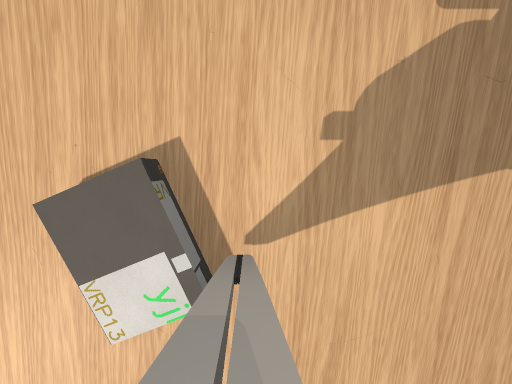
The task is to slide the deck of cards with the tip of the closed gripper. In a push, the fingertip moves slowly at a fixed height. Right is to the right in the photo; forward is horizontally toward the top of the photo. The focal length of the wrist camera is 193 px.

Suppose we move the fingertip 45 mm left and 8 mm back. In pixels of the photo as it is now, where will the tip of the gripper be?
(158, 270)

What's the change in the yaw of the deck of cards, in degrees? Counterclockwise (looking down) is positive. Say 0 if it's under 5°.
-23
